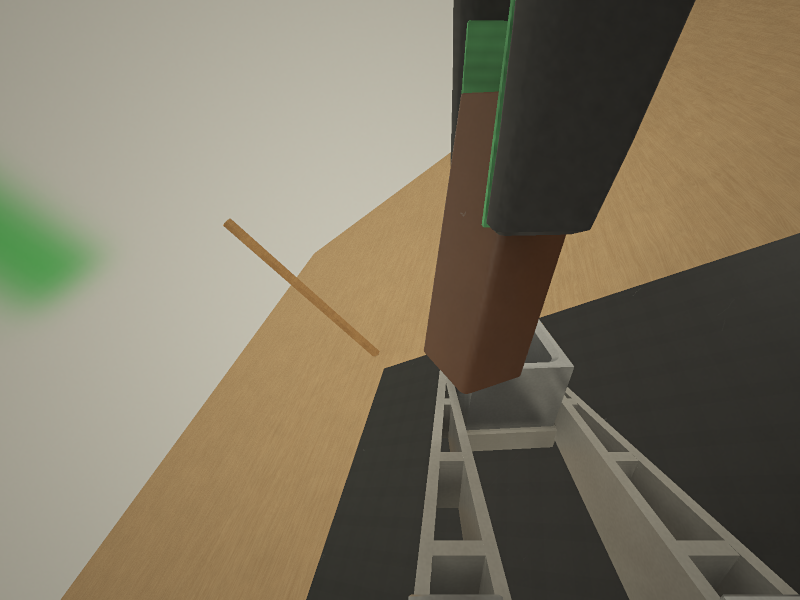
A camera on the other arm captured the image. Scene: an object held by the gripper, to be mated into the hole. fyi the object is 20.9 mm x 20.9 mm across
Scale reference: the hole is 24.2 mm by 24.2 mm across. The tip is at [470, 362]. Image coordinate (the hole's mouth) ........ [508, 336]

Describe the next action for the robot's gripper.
Swing the object's back end 3 degrees left and 4 degrees to the near side, pivoting on its tip. Roll it 24 degrees clockwise, as seen from its back end. Move the object 9.9 mm right and 26.8 mm to the far side. Then slide it straight in.

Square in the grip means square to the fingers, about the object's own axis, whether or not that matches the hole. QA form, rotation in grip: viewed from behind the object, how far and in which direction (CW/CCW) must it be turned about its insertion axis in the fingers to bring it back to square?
23° CW

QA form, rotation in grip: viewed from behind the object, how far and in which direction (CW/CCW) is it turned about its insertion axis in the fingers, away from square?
23° CCW

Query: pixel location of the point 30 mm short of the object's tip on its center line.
[492, 265]

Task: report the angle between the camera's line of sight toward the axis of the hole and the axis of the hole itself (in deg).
55 degrees

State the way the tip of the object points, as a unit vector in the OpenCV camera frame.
[-0.09, 0.88, 0.46]

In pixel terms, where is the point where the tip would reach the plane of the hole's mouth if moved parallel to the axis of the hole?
[467, 381]
